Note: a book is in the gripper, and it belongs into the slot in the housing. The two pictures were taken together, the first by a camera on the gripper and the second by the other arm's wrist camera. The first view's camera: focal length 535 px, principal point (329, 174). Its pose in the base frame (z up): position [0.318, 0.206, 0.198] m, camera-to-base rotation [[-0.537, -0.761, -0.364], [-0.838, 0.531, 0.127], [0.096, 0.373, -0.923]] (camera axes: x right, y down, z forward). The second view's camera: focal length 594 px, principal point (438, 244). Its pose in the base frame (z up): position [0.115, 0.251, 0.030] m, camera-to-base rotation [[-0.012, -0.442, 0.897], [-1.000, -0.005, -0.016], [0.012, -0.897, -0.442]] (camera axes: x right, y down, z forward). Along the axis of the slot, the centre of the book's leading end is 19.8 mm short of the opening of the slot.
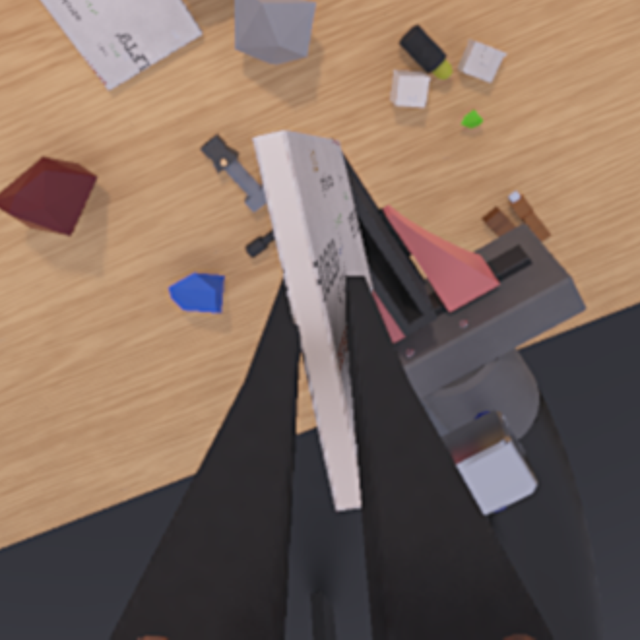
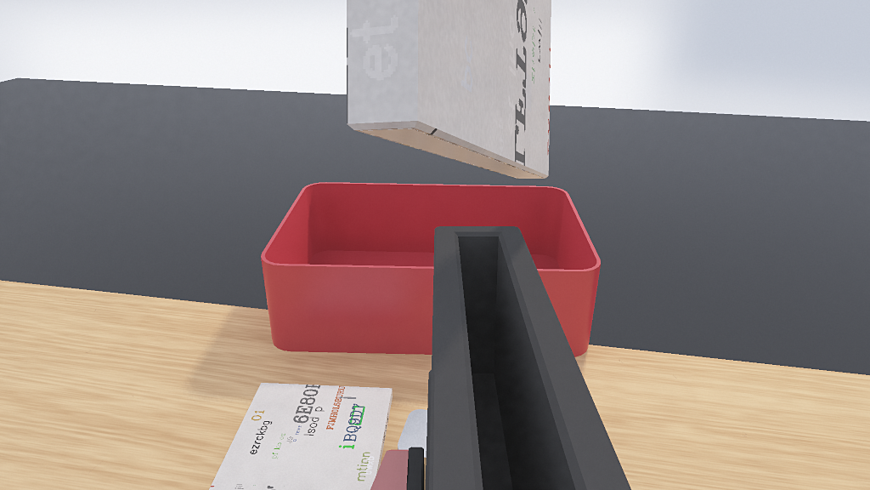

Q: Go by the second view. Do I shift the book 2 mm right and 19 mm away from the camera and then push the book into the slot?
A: No. That move goes the wrong way. Swing the book's tail end 16 degrees toward the camera, pivoting on its leading end. Twist it 19 degrees counterclockwise, as seen from its tail end. Move the book 2 mm right and 19 mm toward the camera. Then slide it straight in.
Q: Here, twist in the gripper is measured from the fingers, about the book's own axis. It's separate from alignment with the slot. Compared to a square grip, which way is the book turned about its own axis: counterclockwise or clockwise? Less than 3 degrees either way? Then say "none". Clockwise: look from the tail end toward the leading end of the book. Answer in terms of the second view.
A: counterclockwise
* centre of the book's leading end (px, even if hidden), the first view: (352, 239)
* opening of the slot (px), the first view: (371, 253)
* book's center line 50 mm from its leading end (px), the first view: (340, 263)
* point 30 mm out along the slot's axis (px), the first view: (378, 283)
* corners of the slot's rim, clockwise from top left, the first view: (314, 184), (330, 175), (424, 316), (408, 325)
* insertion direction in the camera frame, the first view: [-0.02, -0.28, 0.96]
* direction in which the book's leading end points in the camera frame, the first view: [0.12, -0.04, 0.99]
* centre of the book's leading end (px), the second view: (487, 163)
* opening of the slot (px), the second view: (496, 322)
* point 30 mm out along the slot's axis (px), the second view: (504, 114)
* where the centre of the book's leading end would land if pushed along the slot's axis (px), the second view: (484, 274)
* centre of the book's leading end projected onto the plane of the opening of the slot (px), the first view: (349, 222)
